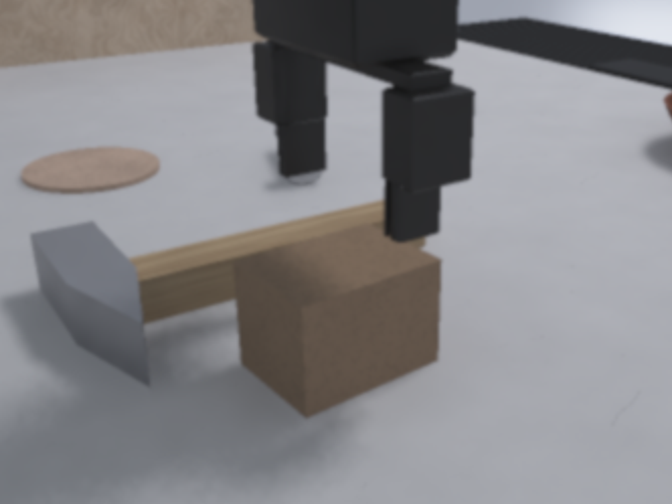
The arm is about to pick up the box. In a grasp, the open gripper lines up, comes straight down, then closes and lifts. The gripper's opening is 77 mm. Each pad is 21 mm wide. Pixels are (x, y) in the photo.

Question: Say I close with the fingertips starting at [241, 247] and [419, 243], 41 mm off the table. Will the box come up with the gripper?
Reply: No.
